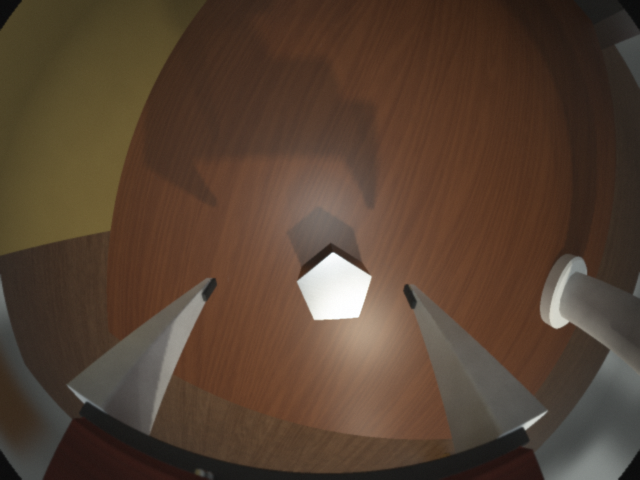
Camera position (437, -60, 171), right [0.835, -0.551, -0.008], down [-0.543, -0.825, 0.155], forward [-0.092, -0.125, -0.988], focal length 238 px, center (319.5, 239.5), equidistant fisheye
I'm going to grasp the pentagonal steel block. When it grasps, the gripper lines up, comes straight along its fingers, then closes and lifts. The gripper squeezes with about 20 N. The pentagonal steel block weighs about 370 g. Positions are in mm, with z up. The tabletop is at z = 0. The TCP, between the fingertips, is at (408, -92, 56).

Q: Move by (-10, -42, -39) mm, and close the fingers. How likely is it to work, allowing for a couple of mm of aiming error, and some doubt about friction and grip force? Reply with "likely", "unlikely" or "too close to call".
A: unlikely

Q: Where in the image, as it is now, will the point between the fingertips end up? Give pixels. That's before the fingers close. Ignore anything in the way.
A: (333, 321)

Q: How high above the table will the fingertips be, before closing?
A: 17 mm

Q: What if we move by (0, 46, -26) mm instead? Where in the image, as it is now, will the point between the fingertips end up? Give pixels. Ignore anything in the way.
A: (268, 209)
